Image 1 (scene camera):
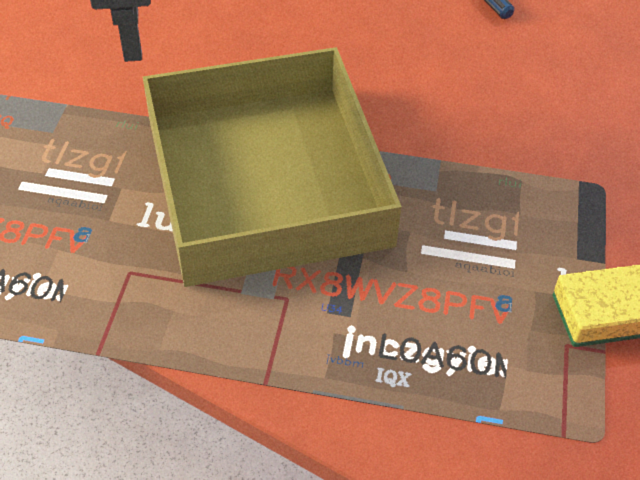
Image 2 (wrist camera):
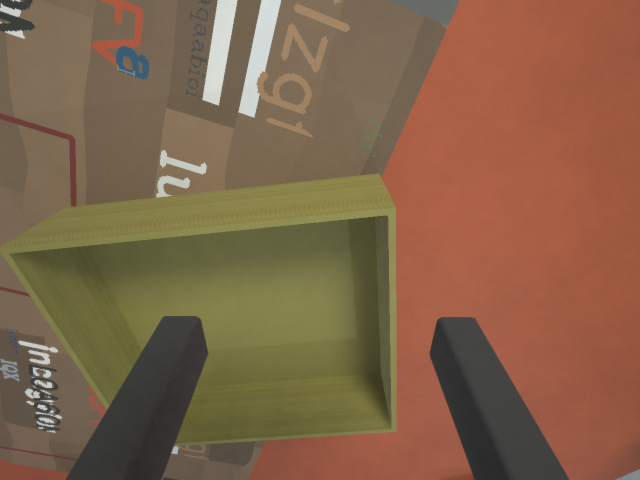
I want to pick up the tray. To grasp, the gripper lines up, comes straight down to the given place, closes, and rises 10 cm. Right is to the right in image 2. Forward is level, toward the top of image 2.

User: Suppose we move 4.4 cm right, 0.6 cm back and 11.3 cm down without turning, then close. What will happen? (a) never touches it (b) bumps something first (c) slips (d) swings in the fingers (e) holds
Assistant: b

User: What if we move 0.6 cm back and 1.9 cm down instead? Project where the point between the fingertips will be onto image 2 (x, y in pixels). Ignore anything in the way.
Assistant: (319, 306)

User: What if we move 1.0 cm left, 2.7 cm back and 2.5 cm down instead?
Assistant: (294, 339)
